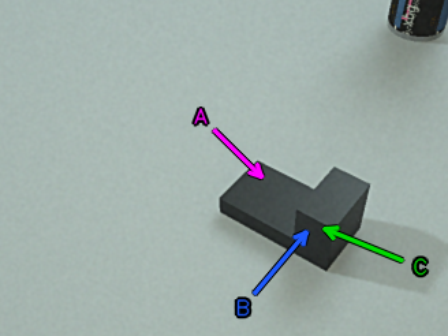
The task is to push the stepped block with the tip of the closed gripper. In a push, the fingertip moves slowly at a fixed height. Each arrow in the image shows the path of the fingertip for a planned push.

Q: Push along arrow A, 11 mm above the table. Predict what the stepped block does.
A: It slides along with almost no turn.
